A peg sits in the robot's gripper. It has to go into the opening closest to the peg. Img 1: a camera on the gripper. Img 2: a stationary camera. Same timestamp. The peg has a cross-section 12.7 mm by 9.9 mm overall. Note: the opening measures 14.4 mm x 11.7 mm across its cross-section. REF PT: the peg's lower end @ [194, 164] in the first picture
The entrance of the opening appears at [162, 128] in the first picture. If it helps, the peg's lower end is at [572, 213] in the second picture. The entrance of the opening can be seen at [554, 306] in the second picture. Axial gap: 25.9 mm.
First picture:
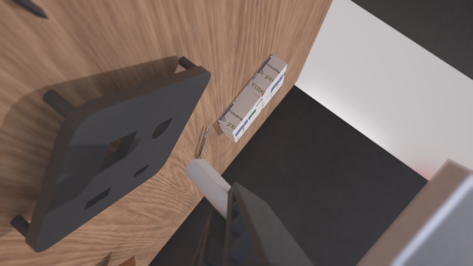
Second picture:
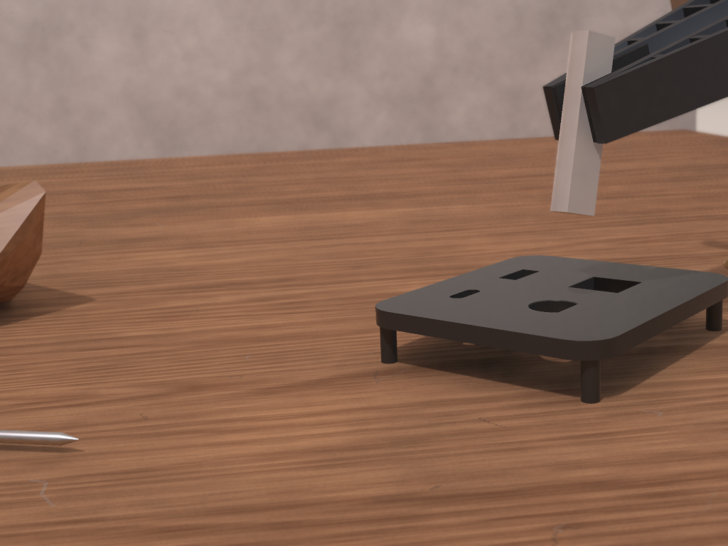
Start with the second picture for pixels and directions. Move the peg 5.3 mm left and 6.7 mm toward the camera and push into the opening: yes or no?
No. Swing the peg's tail end 7° left and 12° toward the camera, pivoting on its tip. Turn it 20° counterclockwise, as seen from its tail end. Then make that move, and guide it straight in.
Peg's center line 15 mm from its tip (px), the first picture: [216, 187]
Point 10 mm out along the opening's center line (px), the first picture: [177, 140]
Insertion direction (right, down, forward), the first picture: [-0.79, -0.60, 0.15]
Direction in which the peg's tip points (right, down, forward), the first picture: [-0.67, -0.65, 0.35]
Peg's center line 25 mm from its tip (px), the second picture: [582, 127]
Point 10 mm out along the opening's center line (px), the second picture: [553, 272]
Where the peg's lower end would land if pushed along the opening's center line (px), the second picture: [572, 300]
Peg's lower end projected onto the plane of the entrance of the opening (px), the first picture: [153, 131]
